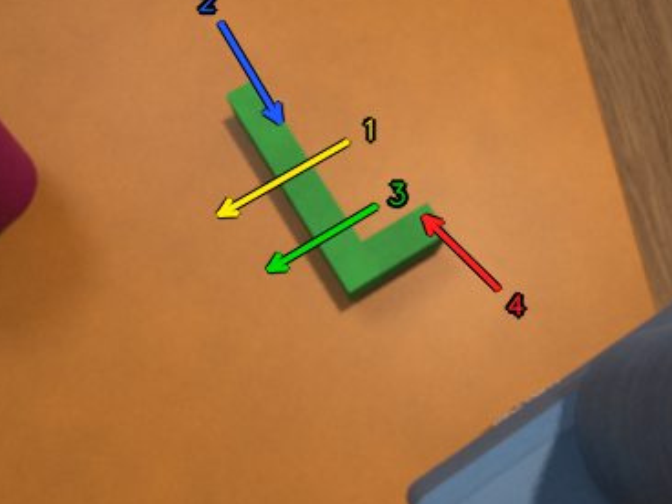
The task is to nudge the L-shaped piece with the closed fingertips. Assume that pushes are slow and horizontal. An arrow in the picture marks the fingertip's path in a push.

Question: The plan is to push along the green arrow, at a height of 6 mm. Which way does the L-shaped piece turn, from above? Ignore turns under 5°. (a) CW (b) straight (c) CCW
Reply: a
